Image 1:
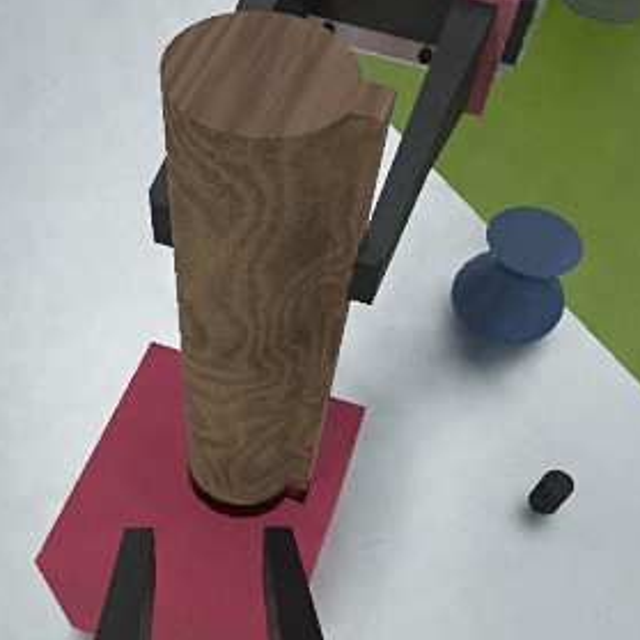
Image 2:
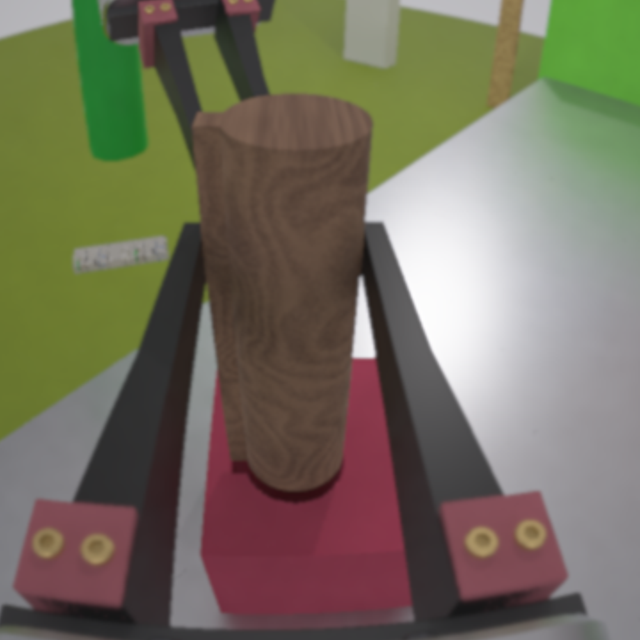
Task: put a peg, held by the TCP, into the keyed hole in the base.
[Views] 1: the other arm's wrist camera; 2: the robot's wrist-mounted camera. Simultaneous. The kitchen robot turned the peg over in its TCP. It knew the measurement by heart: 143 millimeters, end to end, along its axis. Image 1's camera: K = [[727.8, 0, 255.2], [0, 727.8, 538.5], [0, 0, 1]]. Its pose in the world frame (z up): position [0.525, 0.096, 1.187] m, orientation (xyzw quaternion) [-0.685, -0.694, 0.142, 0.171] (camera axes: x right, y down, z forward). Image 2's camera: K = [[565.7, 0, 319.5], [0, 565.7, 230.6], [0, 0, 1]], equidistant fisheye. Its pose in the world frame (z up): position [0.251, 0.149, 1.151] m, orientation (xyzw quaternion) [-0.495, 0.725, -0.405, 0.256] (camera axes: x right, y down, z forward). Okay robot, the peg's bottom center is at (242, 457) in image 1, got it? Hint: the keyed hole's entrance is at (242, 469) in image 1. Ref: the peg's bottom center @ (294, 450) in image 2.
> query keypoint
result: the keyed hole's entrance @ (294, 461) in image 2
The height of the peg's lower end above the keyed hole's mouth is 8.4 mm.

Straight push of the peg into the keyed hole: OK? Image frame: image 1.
Yes. It's lined up and straight, so guide it straight in.
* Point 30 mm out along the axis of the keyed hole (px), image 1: (244, 424)
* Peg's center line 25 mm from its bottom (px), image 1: (244, 418)
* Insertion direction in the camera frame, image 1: [-0.04, 0.43, 0.90]
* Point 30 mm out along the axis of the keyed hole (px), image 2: (294, 418)
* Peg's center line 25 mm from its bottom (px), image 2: (294, 413)
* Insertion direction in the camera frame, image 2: [-0.03, 0.84, 0.54]
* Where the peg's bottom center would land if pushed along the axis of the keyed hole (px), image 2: (294, 461)
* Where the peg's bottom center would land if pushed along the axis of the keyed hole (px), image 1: (242, 469)
